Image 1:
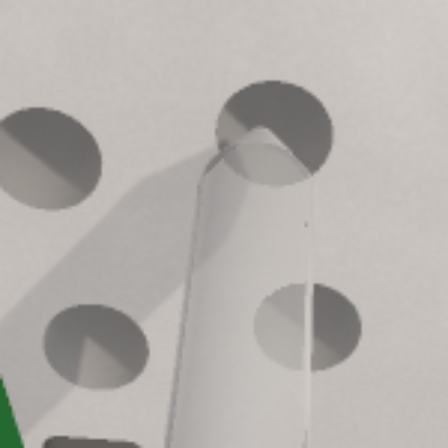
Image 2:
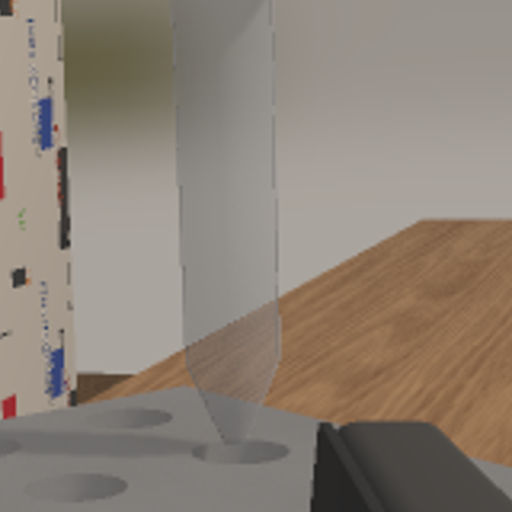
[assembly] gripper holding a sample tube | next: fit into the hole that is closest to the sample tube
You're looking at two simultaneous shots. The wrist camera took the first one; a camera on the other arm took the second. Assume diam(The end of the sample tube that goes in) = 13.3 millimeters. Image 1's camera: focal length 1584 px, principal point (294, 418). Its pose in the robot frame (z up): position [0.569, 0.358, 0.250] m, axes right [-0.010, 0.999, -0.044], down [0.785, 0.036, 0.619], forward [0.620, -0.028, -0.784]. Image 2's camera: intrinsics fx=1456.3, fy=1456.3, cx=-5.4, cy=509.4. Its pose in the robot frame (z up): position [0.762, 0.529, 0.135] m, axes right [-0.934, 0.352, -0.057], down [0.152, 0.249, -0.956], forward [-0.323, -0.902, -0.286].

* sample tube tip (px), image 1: (260, 139)
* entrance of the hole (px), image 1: (274, 134)
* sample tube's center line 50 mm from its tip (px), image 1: (239, 409)
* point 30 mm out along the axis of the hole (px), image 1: (258, 272)
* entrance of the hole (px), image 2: (240, 451)
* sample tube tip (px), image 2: (234, 442)
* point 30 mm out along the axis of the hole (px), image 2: (238, 242)
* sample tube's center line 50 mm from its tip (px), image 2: (224, 84)
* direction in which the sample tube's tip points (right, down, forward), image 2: [0.08, 0.95, 0.32]
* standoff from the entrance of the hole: 0.0011 m
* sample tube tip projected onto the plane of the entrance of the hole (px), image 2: (234, 449)
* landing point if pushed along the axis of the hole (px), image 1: (261, 134)
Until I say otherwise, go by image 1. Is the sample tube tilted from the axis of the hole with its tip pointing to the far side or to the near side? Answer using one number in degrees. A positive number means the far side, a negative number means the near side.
-2
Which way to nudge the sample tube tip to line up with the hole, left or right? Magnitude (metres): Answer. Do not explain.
right, 0.0016 m
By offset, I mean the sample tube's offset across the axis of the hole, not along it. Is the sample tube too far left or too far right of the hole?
left
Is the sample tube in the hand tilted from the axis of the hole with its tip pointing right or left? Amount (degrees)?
left, 1°
